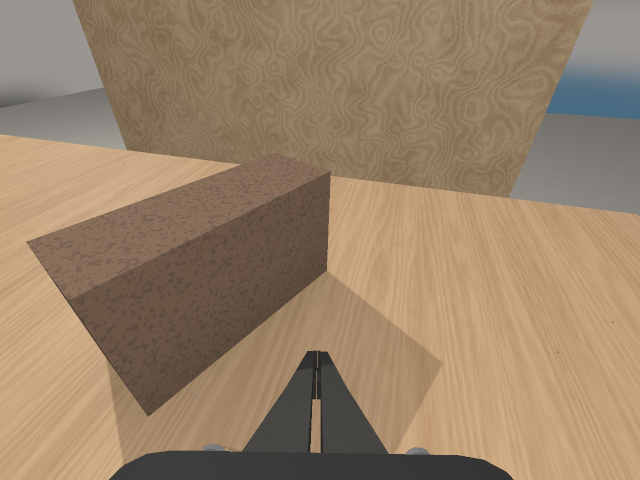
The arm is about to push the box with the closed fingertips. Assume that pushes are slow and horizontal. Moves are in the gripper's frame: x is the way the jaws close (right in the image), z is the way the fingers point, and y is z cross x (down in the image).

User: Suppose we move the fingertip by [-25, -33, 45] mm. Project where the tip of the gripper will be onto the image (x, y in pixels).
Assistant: [276, 274]

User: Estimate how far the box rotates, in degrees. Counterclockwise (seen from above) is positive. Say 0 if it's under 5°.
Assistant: 8

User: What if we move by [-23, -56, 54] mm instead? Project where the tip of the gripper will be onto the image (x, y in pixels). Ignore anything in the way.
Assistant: [282, 236]

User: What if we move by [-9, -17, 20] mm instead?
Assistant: [300, 310]

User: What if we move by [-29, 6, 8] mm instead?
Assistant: [257, 363]

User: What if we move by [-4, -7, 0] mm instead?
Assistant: [308, 343]

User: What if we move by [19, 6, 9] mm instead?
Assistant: [357, 364]

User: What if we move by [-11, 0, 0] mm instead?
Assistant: [293, 357]

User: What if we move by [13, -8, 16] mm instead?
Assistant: [342, 330]
